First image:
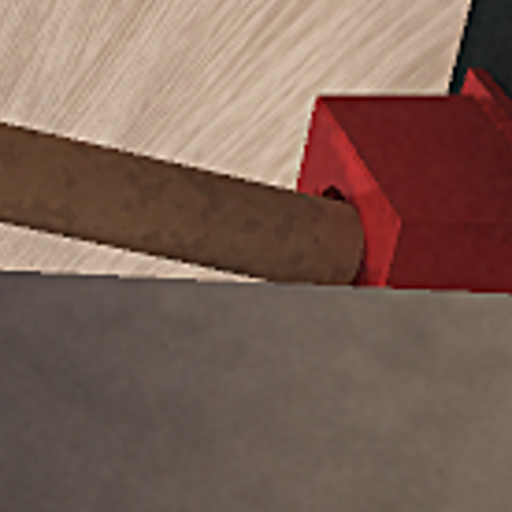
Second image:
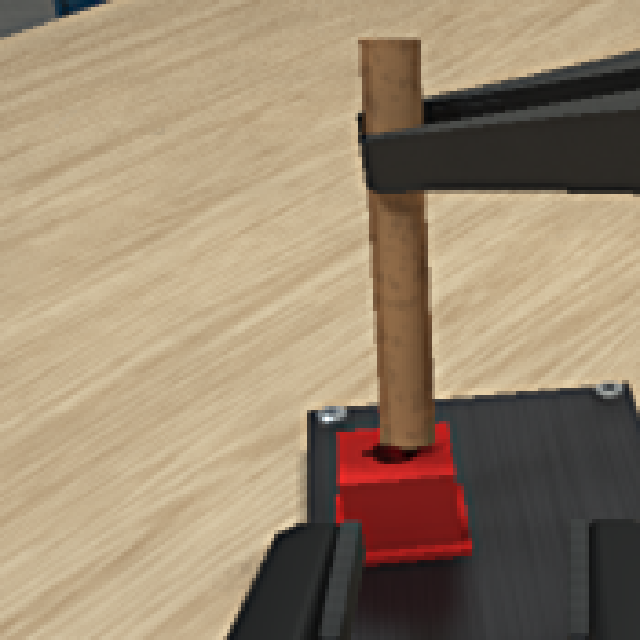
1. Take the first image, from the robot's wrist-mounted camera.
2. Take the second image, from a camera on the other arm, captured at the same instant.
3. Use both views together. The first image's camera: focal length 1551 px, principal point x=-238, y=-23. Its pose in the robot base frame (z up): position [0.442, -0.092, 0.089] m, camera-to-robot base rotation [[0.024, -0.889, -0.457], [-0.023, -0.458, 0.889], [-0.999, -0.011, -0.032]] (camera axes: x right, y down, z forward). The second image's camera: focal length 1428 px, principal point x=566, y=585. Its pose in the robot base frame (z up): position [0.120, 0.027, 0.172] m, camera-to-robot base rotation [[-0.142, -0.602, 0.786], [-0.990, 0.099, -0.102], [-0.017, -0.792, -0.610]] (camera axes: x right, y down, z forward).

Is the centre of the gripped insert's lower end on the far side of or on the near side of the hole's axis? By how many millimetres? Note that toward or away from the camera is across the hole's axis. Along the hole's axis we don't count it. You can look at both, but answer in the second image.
far side, 1 mm

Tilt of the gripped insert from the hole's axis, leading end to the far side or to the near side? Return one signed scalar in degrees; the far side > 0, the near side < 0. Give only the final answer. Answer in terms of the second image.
-16

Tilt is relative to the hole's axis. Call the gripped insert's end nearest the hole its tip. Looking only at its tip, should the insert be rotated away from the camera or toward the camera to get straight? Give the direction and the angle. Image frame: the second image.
Away from the camera, 16°

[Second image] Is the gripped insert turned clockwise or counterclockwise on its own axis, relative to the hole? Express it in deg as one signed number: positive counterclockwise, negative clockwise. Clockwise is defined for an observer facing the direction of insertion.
0

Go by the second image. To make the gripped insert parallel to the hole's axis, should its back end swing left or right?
left

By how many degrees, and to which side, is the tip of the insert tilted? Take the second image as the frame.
3° to the left
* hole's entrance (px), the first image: x=334, y=233
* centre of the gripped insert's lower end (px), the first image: x=334, y=247
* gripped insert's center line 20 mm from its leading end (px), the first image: x=144, y=204
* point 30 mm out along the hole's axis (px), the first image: x=27, y=232
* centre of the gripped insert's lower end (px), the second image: x=412, y=441
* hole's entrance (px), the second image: x=394, y=451
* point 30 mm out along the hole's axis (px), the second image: x=379, y=307
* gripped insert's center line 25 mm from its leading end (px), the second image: x=406, y=309
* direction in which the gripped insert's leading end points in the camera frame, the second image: [0.01, 0.93, 0.36]
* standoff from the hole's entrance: 1 mm
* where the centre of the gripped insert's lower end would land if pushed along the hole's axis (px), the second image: x=412, y=447
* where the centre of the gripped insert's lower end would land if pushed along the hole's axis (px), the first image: x=348, y=248

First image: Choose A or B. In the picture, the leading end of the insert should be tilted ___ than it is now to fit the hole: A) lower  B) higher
B
